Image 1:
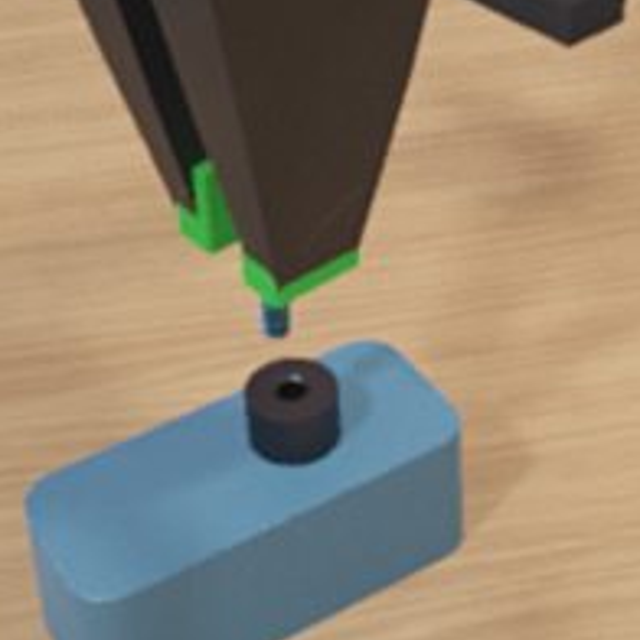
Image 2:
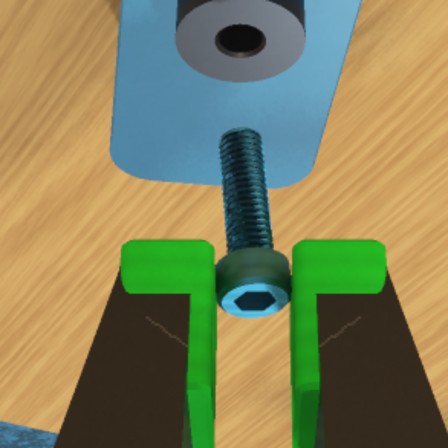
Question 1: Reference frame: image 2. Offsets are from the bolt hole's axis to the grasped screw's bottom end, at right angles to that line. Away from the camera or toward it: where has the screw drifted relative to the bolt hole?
Away from it
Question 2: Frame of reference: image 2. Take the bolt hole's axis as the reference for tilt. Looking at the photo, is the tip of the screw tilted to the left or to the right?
To the left.
